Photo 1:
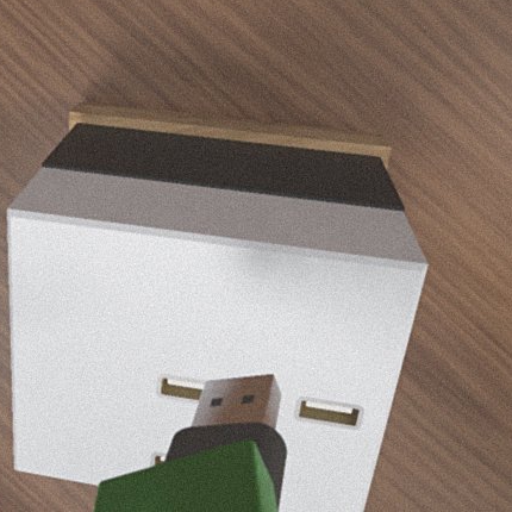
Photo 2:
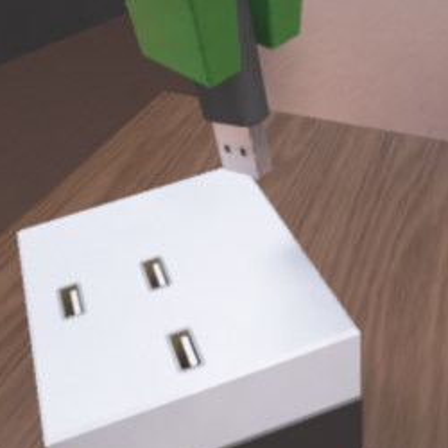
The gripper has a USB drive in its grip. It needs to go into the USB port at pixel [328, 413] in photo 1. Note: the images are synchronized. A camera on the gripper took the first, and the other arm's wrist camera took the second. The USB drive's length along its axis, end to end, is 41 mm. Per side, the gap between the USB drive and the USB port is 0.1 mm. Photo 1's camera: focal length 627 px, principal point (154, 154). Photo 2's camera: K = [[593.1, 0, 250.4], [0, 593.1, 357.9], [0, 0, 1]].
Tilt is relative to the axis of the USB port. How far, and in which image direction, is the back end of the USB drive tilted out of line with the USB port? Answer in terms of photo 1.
9° to the left

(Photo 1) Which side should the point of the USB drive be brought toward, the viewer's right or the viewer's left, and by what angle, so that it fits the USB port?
The viewer's left, 9°

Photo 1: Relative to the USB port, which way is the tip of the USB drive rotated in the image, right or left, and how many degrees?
Right, 9 degrees

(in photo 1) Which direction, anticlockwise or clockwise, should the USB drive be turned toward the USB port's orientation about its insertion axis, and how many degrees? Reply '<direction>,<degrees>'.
clockwise,26

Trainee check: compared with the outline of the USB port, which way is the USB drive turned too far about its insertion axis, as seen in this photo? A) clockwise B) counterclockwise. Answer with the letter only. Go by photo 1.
B

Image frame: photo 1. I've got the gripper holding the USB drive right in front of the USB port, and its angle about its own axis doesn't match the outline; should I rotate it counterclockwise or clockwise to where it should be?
Rotate it 26° clockwise.

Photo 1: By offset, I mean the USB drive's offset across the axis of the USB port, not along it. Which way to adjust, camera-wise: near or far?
Far.

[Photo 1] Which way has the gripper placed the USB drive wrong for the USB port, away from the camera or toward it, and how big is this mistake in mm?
Toward the camera, 30.4 mm.

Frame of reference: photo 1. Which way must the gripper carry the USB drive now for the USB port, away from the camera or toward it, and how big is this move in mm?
Away from the camera, 30.4 mm.

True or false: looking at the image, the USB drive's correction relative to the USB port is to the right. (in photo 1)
True

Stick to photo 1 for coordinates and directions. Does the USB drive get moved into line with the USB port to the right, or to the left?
right

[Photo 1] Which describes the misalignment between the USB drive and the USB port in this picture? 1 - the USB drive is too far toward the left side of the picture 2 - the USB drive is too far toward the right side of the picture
1
